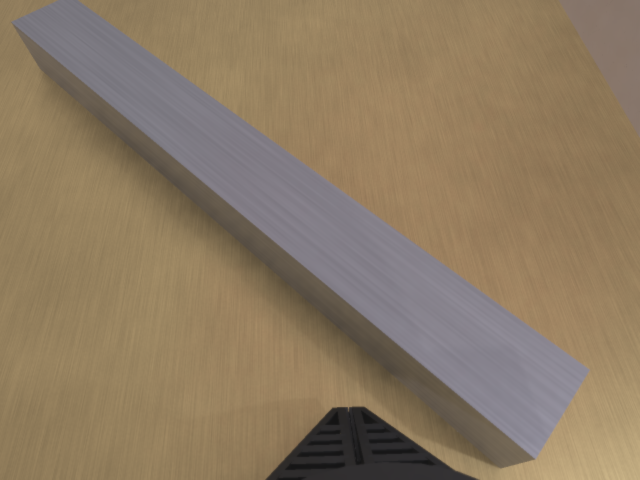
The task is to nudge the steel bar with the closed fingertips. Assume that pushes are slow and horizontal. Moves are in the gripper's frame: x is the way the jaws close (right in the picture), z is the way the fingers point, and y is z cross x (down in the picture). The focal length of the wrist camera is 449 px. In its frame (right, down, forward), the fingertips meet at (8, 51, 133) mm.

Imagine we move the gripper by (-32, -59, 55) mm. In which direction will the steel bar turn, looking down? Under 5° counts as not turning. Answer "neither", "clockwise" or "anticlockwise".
anticlockwise

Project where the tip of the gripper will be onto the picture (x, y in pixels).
(252, 196)
